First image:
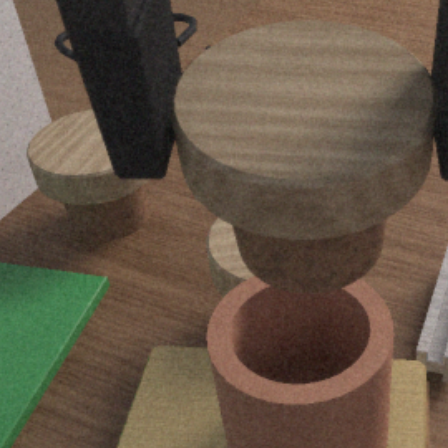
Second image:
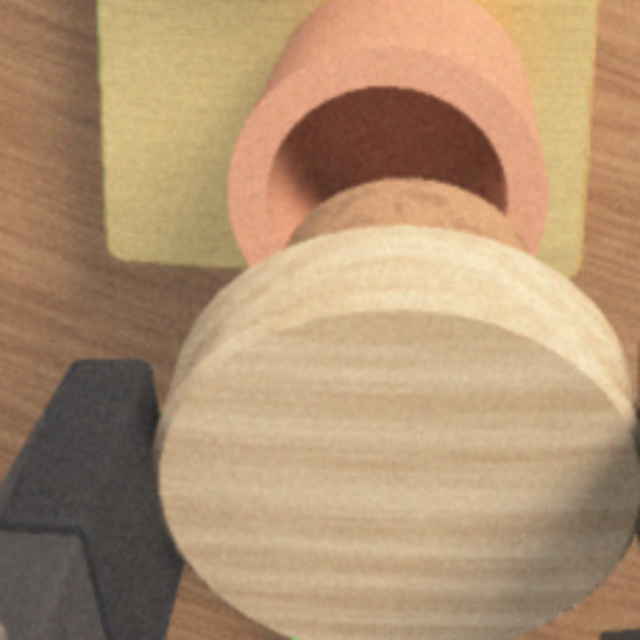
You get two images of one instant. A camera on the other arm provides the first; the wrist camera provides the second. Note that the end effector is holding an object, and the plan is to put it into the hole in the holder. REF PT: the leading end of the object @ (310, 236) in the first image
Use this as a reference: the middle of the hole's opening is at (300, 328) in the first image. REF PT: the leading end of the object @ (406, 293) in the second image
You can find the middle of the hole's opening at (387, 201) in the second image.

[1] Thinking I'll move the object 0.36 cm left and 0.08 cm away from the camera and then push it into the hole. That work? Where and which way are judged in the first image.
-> Not yet. Swing the object's tail end 7° away from the camera, pivoting on its leading end. Then make that move, and guide it straight in.
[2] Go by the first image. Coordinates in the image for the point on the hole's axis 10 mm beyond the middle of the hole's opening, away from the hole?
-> (298, 299)
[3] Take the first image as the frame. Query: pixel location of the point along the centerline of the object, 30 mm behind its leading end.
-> (305, 126)
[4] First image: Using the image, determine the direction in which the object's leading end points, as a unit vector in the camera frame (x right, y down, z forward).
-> [0.01, 0.65, 0.76]
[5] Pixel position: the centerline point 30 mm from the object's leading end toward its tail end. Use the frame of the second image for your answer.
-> (401, 452)
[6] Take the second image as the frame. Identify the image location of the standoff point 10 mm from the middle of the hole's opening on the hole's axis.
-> (383, 228)
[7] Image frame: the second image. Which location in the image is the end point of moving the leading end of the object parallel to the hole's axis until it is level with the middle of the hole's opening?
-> (413, 202)
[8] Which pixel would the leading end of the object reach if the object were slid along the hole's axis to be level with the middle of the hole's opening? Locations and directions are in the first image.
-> (315, 329)
